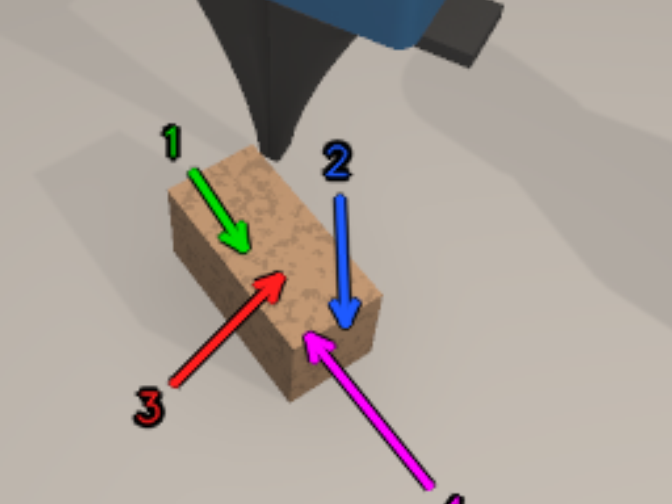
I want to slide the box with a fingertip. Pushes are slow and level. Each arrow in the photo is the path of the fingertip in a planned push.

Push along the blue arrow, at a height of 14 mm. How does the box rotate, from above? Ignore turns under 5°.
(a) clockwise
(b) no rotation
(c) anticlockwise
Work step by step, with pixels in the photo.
The push goes from (340, 198) to (345, 323).
In the photo, it goes mostly down.
The center of mass is at (270, 271). Projected to the push's height, it's at (270, 278).
The push's line passes right of the center of mass.
Pushing down, right of the center of mass, turns it clockwise.
Answer: a
